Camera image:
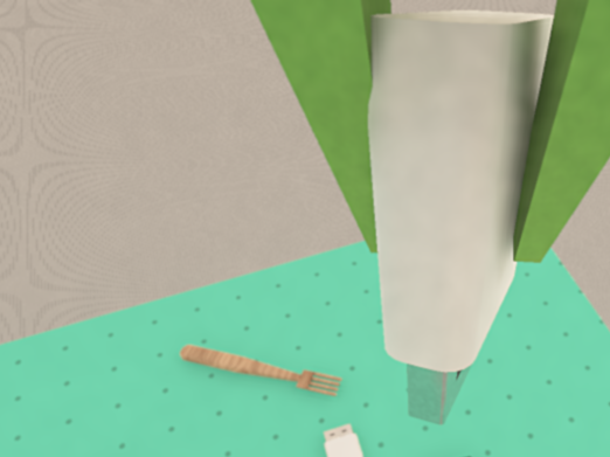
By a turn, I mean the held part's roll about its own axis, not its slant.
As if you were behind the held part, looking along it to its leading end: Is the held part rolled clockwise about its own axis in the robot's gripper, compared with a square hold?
Yes
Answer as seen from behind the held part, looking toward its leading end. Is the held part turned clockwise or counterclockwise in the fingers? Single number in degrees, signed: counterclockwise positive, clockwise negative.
-16
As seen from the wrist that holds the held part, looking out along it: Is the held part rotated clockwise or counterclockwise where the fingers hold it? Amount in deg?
Clockwise, 16 deg
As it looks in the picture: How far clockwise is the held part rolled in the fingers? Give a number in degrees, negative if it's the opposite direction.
16
